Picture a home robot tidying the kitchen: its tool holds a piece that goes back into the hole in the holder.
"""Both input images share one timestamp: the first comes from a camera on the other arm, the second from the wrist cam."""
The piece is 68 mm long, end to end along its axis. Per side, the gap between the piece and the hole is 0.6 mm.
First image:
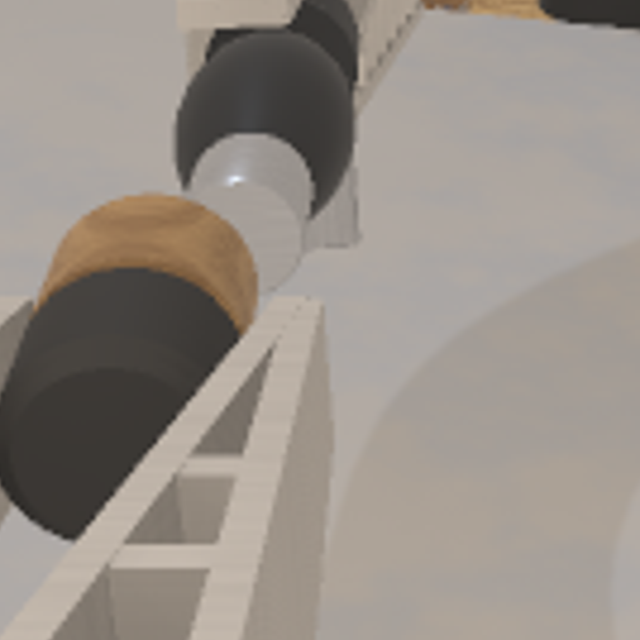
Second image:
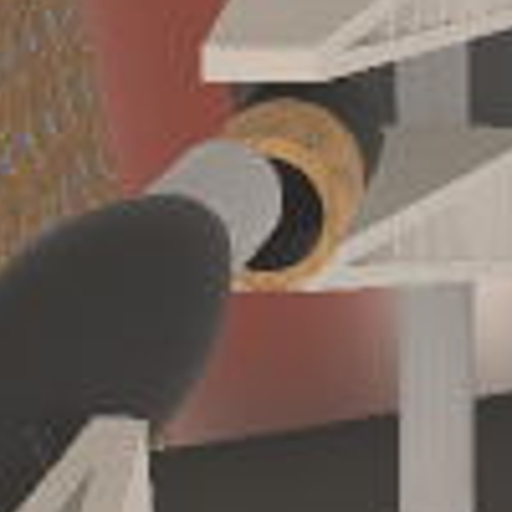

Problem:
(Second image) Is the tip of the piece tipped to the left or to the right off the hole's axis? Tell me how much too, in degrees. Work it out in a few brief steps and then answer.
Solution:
Tip at [228, 193]
30 mm back along its center line: [99, 331]
If it were straight, that would be at [133, 332]
The difference has a component of 34.5 px to the left
At about 14.65 px/mm, that's 34.5 / 14.65 = 2.4 mm
Its tail end leans asin(2.4 / 30) = 5° that way, so its tip points to the right
Answer: right, 5°

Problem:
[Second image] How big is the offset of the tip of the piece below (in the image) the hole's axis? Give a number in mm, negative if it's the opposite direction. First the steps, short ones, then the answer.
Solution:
Tip at [228, 193], hole at [263, 214]
Gap along the axis ≈ 9.4 mm
Pushed straight in, it lands at [251, 158]
Its miss has a component of 55.7 px toward the top of the picture
Scale that way ≈ 11.31 px/mm
Offset = 55.7 / 11.31 = 4.9 mm
Answer: -4.9
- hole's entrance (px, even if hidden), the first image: [154, 288]
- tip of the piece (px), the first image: [239, 240]
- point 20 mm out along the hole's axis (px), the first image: [181, 185]
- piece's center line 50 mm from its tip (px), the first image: [278, 81]
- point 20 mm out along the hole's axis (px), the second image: [211, 298]
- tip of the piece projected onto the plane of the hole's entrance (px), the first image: [230, 292]

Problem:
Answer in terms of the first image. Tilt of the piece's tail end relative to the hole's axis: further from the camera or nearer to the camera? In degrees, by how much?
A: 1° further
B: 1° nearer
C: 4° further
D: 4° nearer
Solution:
C
